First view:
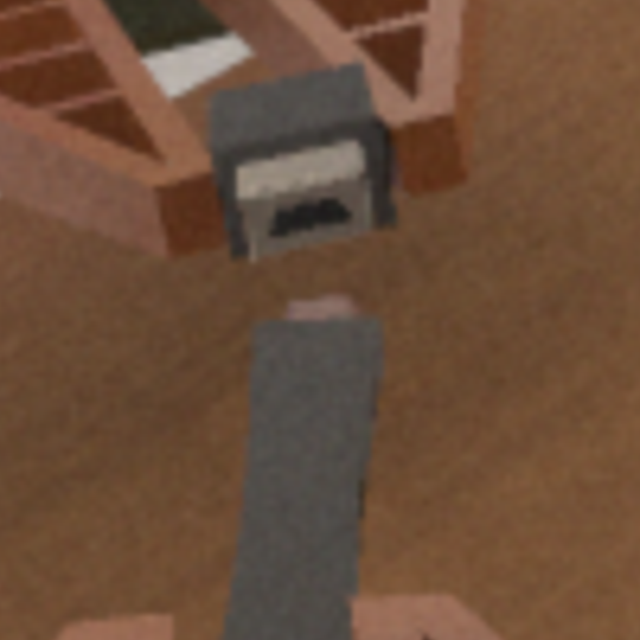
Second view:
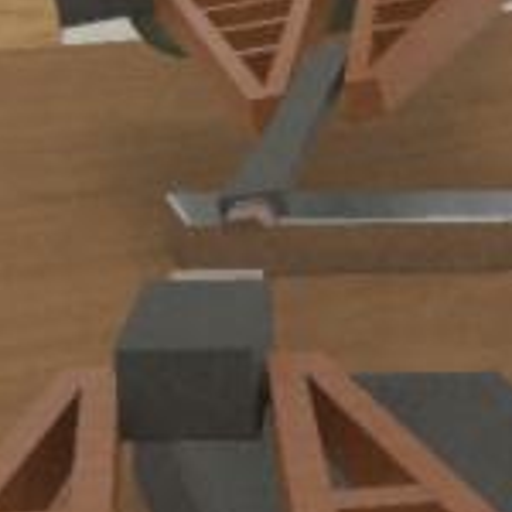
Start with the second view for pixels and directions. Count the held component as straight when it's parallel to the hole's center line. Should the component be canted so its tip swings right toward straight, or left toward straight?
Right
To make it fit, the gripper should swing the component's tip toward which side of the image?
Right
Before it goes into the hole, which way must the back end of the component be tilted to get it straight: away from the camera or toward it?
The back end must be tilted 2° away from the camera.
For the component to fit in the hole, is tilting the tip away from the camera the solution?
No
